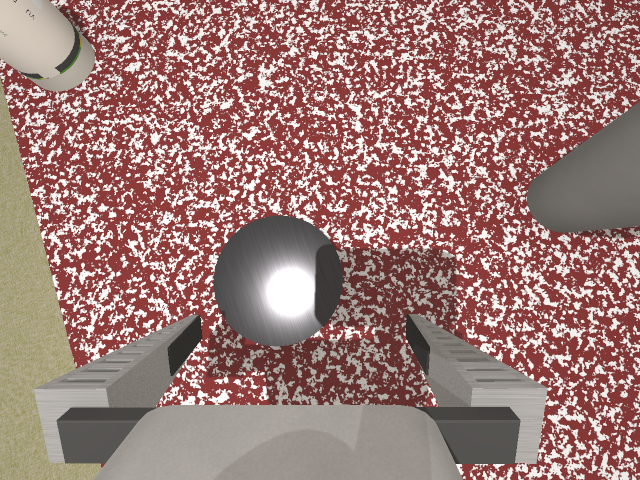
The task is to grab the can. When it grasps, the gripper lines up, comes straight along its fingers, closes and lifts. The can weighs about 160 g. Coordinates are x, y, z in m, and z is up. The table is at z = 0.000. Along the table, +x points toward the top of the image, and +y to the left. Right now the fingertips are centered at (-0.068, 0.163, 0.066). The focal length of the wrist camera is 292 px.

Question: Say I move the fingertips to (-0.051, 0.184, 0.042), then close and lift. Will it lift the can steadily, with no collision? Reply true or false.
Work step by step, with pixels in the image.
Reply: Open fingertips: (187, 294) and (360, 293)
Their height above the table: 0.042 m
Way in: clear.
Between the pads: nothing. They close 0.005 m short of it.
Answer: false

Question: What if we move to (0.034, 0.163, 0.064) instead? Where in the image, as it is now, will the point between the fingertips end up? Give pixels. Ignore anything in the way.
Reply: (305, 149)

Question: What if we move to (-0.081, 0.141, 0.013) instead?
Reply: (339, 335)

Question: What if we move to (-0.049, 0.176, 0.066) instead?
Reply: (280, 289)

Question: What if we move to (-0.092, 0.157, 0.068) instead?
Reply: (314, 376)

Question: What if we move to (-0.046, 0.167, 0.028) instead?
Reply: (302, 286)

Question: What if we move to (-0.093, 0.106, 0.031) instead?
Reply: (397, 360)

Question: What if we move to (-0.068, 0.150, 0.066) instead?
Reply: (328, 326)
